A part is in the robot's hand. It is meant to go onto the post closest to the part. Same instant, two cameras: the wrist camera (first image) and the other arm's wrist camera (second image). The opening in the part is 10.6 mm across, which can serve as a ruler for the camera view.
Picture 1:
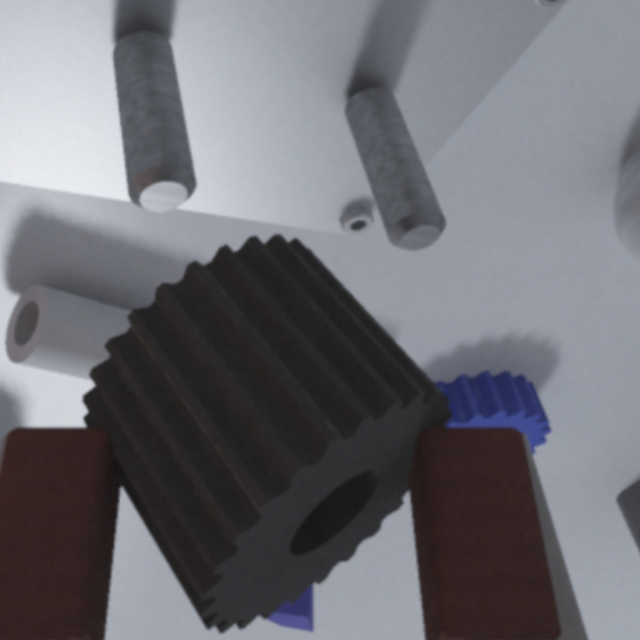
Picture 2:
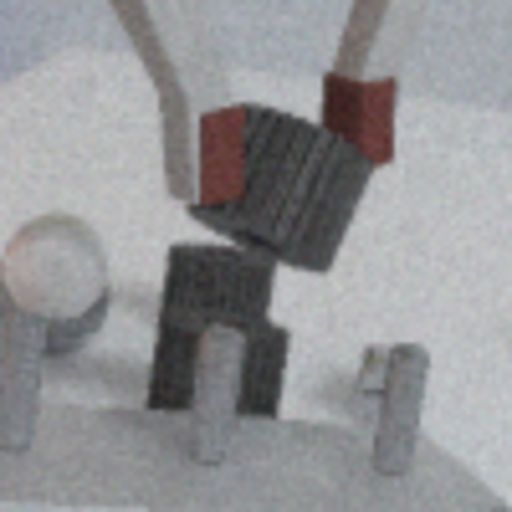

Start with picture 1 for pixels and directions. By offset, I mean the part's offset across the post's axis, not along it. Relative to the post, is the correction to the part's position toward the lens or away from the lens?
Toward the lens

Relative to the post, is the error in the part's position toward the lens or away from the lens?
Away from the lens

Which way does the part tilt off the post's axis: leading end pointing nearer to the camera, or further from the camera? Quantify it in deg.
Further, 2°

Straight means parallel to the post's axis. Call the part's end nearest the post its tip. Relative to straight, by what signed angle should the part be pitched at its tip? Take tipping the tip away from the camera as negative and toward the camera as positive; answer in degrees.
+2°

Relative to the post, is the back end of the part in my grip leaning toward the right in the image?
Yes

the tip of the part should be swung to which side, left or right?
right
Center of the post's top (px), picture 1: (163, 197)
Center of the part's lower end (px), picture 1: (207, 342)
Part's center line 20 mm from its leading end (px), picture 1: (323, 496)
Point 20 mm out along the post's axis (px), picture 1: (186, 350)
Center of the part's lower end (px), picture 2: (257, 240)
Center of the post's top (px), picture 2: (224, 329)
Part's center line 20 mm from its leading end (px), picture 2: (299, 146)
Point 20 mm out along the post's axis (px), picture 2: (239, 227)
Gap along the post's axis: 17.9 mm
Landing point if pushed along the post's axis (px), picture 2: (243, 332)
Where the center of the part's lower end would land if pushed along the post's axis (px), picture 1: (184, 208)
